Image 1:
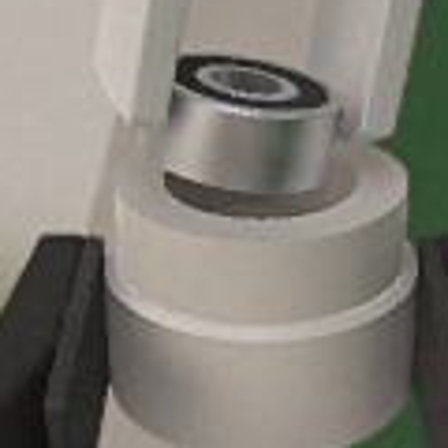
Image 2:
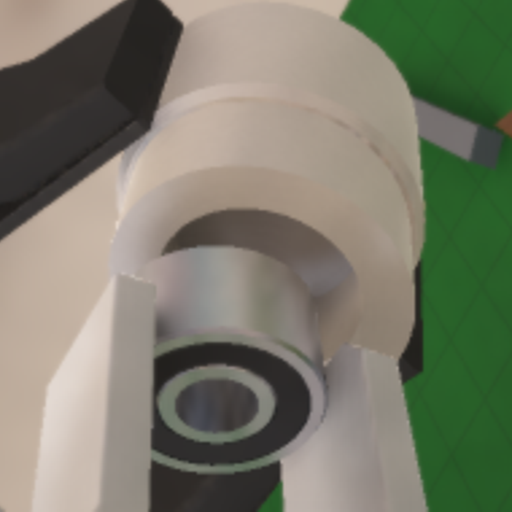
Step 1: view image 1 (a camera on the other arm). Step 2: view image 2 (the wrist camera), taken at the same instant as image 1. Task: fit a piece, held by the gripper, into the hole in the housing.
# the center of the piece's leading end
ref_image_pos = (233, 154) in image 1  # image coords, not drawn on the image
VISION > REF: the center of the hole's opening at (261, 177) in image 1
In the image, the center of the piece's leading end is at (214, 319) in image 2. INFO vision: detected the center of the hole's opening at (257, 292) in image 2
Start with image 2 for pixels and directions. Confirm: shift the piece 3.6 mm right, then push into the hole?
Not yet. Tilt the piece's rear end 10 deg left and 4 deg to the near side, pivoting on its leading end. Then make that move, and push it straight in.
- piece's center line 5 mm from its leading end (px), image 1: (242, 106)
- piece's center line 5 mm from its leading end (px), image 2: (216, 375)
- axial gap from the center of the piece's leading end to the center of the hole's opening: 3.4 mm
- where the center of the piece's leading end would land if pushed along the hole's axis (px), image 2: (219, 286)
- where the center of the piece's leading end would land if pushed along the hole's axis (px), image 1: (233, 187)
